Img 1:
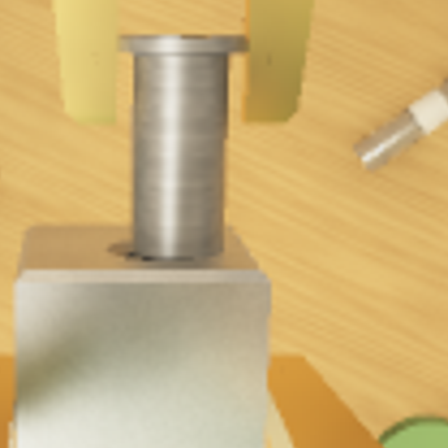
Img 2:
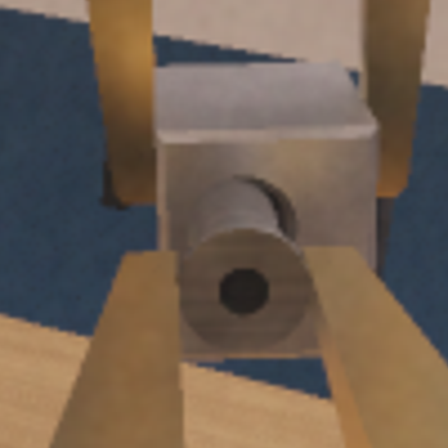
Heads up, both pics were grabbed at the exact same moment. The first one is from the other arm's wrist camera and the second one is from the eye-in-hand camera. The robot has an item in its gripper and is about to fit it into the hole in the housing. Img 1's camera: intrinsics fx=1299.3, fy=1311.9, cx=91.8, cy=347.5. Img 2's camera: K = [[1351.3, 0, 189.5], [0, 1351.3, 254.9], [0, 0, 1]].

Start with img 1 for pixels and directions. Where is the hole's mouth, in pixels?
[164, 249]
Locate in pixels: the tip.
[177, 250]
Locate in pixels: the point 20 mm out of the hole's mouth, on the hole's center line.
[167, 98]
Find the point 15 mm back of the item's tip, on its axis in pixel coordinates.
[179, 137]
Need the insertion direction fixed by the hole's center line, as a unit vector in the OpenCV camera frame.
[0.00, 0.97, 0.26]
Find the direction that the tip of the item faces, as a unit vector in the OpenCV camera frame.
[0.00, 0.97, 0.26]
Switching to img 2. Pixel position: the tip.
[232, 220]
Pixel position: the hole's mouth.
[243, 228]
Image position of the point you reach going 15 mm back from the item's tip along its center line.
[238, 256]
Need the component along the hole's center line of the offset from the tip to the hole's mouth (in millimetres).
0 mm
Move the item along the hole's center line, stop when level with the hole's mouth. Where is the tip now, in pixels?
[232, 220]
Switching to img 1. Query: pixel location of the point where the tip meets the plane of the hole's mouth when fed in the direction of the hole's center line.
[177, 251]
